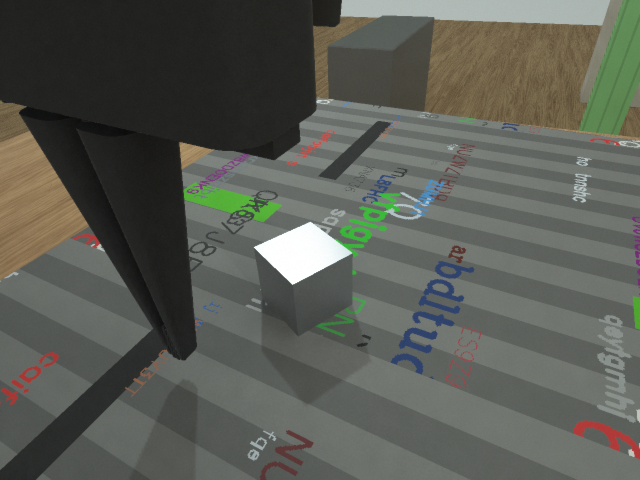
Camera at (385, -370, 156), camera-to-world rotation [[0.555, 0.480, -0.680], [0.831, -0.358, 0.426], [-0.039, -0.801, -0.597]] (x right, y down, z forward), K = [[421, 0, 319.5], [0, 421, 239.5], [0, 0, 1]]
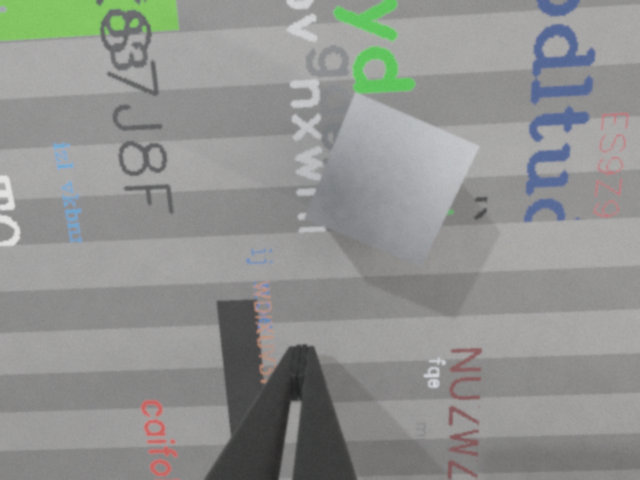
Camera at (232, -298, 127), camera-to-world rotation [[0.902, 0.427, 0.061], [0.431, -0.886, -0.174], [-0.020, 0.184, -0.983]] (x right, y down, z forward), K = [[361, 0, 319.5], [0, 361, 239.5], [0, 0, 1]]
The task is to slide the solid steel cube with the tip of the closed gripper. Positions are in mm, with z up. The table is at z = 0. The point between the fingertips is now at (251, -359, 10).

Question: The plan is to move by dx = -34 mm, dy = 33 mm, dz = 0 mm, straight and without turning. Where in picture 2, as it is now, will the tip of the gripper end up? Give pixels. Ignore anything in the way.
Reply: (249, 229)

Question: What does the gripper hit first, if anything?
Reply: Nothing

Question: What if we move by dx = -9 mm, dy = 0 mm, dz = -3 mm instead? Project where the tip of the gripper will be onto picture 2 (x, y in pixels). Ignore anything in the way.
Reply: (279, 340)

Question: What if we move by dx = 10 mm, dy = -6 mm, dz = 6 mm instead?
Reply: (321, 390)
